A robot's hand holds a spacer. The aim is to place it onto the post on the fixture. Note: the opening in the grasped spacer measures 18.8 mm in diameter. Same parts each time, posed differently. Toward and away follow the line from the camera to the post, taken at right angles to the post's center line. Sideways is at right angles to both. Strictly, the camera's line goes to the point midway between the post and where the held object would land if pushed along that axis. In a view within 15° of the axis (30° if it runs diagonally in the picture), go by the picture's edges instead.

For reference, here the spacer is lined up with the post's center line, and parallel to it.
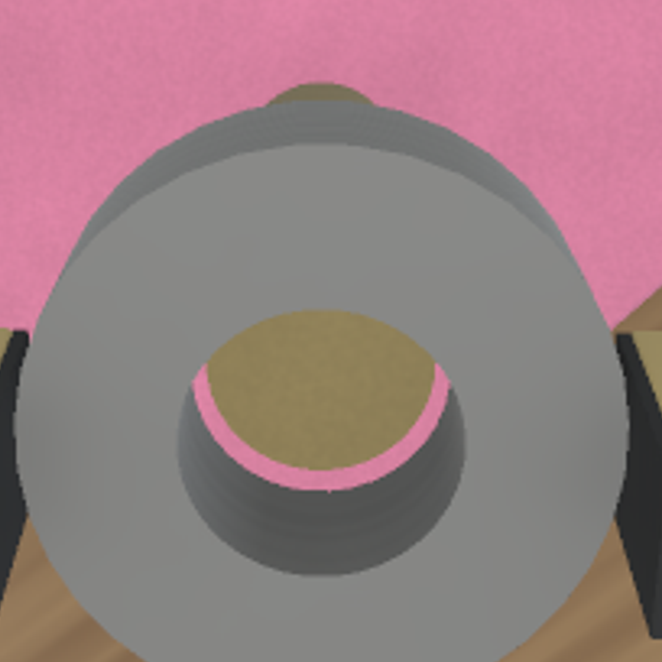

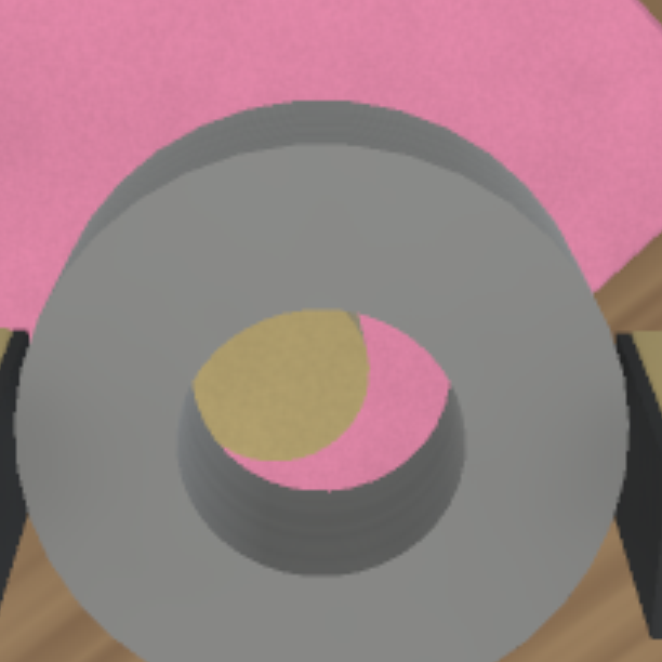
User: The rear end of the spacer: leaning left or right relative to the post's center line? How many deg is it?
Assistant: 2 deg left
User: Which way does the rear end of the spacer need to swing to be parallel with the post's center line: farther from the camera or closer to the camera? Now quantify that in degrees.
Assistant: 2 deg closer

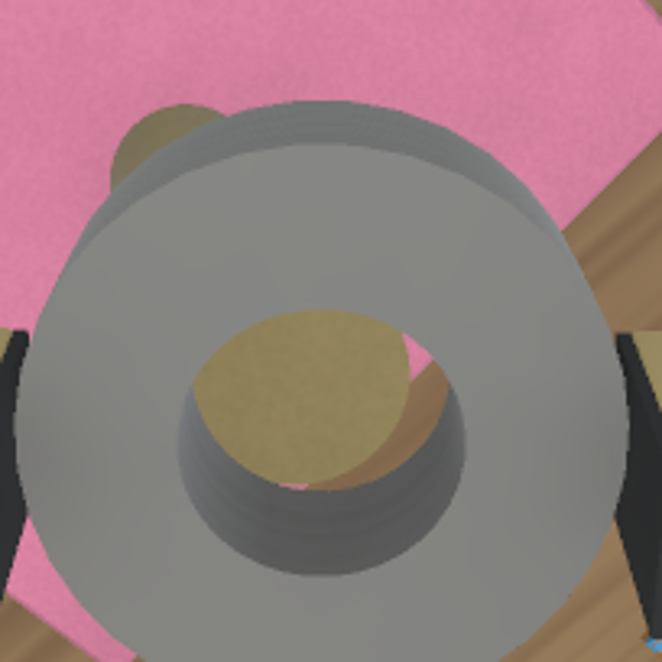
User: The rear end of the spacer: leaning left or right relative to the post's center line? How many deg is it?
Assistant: 10 deg left

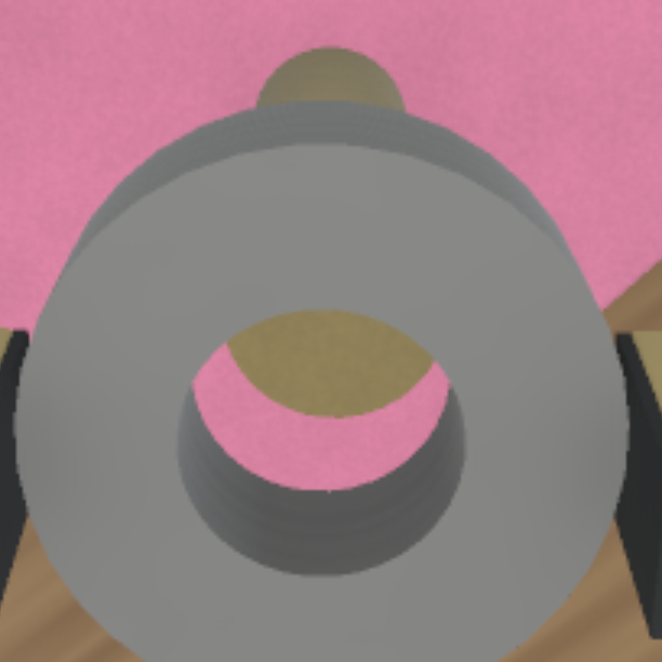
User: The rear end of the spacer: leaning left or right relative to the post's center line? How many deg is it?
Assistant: 0 deg
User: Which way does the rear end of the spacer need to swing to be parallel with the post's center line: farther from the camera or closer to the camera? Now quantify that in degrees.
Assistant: 0 deg

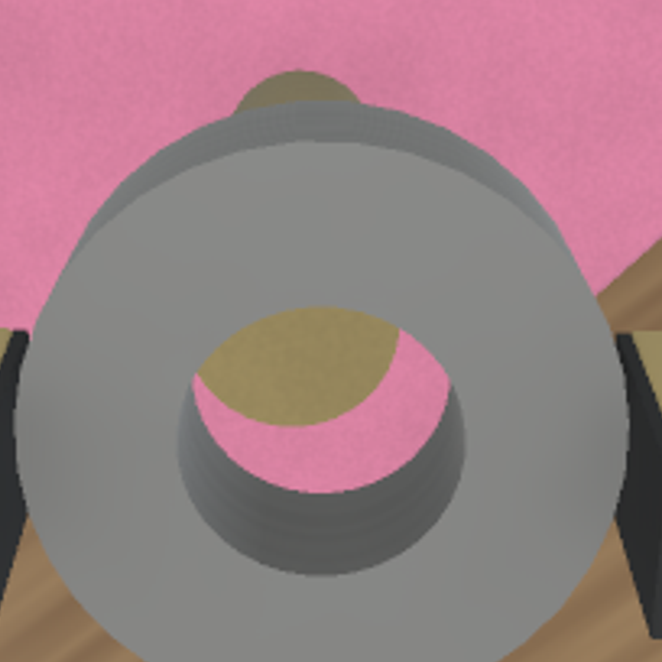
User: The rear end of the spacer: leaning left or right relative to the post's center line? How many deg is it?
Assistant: 0 deg
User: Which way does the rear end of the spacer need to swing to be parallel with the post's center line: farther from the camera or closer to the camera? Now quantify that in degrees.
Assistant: 1 deg farther

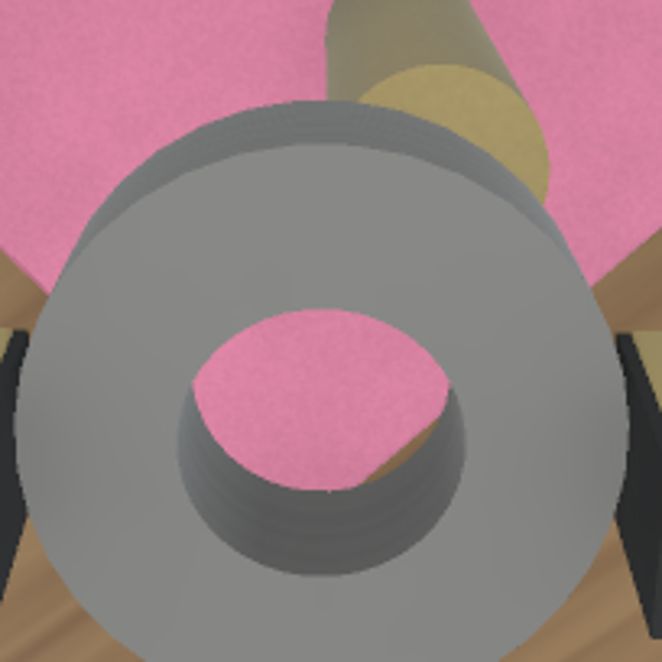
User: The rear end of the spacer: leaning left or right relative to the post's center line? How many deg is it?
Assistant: 0 deg
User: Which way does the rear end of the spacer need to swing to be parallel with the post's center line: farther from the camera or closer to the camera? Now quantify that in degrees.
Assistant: 0 deg

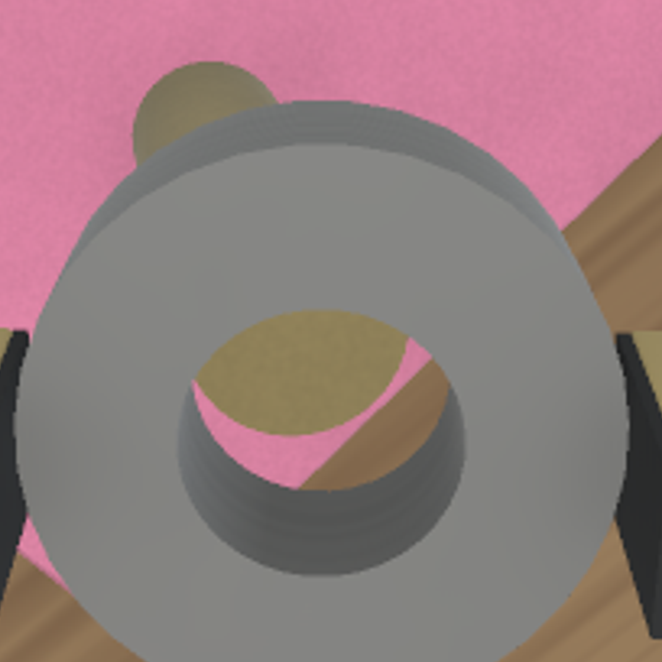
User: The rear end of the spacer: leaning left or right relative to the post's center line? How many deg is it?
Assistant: 8 deg left

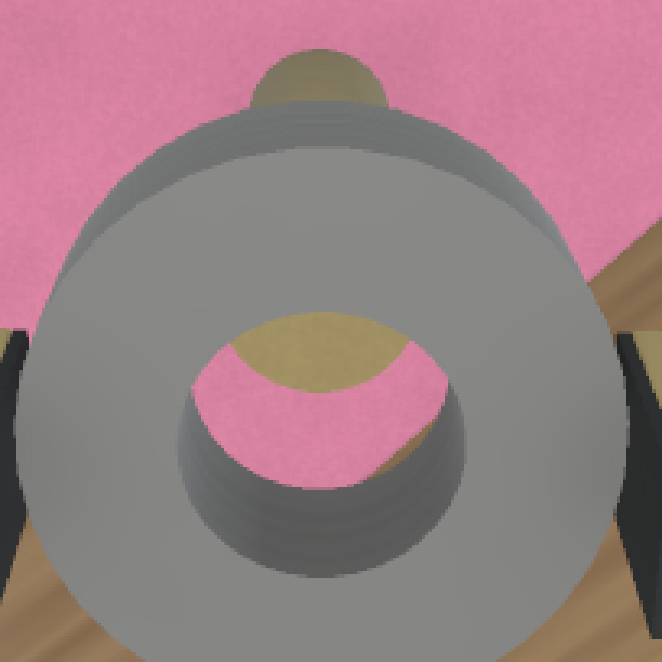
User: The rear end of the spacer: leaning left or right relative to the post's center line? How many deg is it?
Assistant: 1 deg right
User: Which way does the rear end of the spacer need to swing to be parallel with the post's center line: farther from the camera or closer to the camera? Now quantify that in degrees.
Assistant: 0 deg
